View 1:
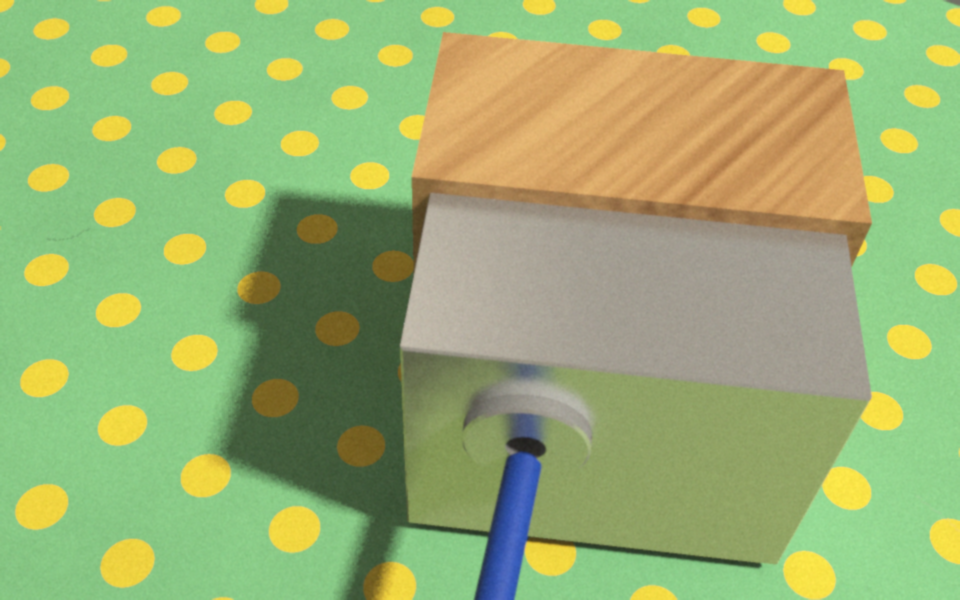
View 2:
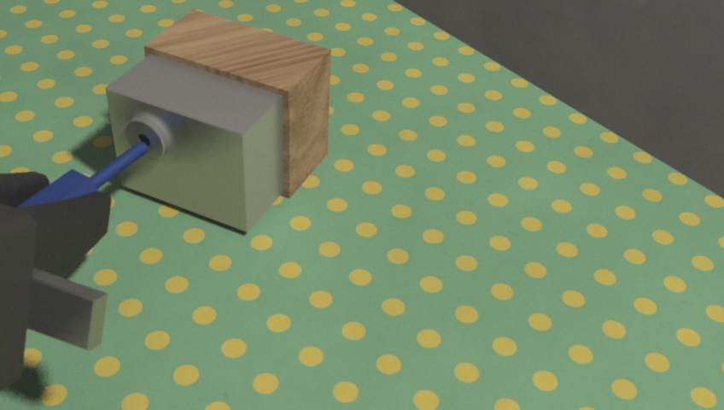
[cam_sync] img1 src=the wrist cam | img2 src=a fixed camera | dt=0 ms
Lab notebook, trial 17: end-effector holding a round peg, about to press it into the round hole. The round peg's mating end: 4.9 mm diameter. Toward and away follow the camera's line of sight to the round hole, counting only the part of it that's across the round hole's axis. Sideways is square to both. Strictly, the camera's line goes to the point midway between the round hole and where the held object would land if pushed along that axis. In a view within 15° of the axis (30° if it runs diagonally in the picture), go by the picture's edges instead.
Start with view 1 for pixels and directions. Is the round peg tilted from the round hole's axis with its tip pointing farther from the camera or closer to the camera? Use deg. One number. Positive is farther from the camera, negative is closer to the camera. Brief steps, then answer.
Tip at (524, 459)
10 mm back along its center line: (510, 525)
If it were straight, that would be at (518, 526)
The difference has a component of 0.2 px farther from the camera
At about 3.69 px/mm, that's 0.2 / 3.69 = 0.1 mm
Its rear end leans asin(0.1 / 10) = 1° that way, so its tip points closer to the camera
Answer: -1
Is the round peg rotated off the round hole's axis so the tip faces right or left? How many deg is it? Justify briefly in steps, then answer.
Tip at (524, 459)
10 mm back along its center line: (510, 525)
If it were straight, that would be at (518, 526)
The difference has a component of 8.0 px left
At about 7.76 px/mm, that's 8.0 / 7.76 = 1.0 mm
Its rear end leans asin(1.0 / 10) = 6° that way, so its tip points right
Answer: right, 6°
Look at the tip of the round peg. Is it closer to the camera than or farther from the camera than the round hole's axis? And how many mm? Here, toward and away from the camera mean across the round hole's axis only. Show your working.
View 1: tip at (524, 459), round hole at (525, 448)
View 2: tip at (144, 146), round hole at (143, 140)
Let g be the gap along the axis, d the offset away from view 1's camera, and s the offset to the right in view 1
s ≈ 0.0 mm
In view 1 it looks 1.5 mm out along the axis: 0.85 g + 0.53 d = 1.5
In view 2 it looks 1.6 mm across the axis (down is positive): 0.68 d + 0.74 s = 1.6
Solving: g = 0.3 mm, d = 2.4 mm
Answer: farther, 2.4 mm
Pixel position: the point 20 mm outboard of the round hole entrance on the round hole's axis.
(512, 588)
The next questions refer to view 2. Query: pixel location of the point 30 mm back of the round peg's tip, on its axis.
(84, 189)
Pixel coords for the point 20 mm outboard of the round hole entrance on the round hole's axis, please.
(109, 170)
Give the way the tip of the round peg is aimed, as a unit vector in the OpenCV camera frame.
[0.52, -0.54, 0.66]
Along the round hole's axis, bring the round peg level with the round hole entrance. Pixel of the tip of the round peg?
(144, 145)
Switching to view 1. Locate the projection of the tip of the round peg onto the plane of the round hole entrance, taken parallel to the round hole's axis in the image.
(524, 457)
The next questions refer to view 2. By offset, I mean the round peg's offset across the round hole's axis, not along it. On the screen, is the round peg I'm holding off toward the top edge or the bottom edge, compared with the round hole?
bottom
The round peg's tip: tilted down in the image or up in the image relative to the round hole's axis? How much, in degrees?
down, 4°
